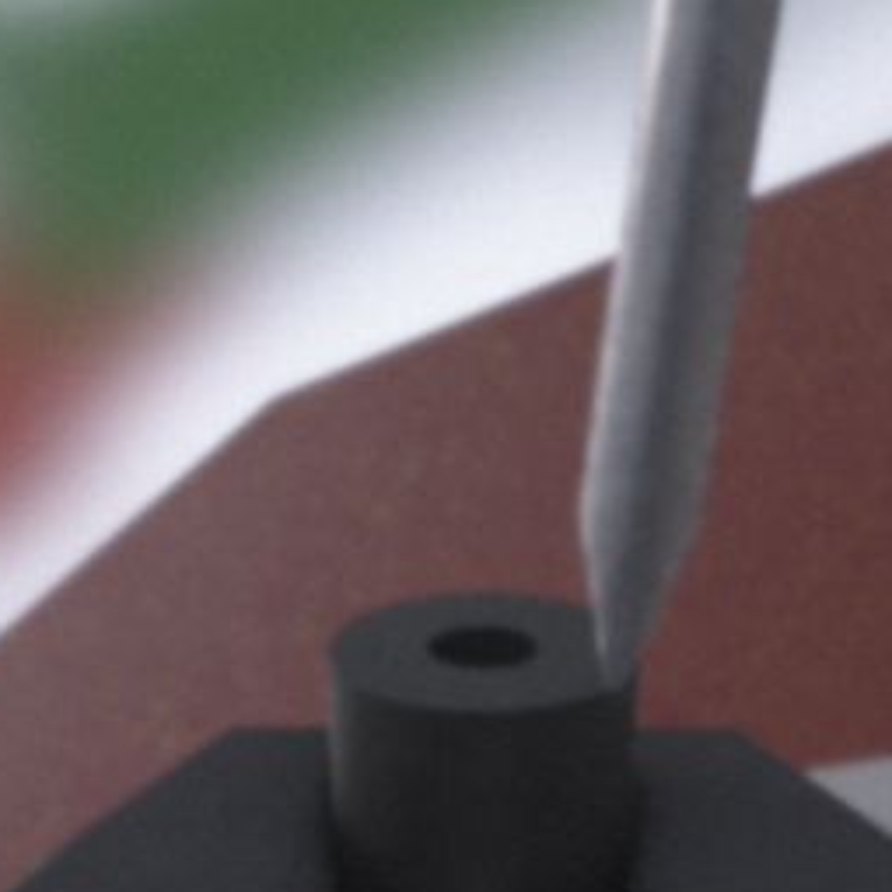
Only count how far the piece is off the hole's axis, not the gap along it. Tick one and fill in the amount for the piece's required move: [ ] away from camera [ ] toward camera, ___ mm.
Away from camera, 6.6 mm
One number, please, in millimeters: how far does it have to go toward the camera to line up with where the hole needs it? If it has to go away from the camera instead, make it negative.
-6.6 mm
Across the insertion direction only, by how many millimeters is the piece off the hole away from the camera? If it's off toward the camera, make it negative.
-6.6 mm
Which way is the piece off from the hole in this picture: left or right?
right
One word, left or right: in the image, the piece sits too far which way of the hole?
right
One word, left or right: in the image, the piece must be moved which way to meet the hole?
left
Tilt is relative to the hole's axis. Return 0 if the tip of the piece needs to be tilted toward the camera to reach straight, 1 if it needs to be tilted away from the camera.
1
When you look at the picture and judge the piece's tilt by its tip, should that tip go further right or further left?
The tip should go further right.
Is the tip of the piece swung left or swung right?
It's swung left.
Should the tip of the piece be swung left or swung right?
It should be swung right.
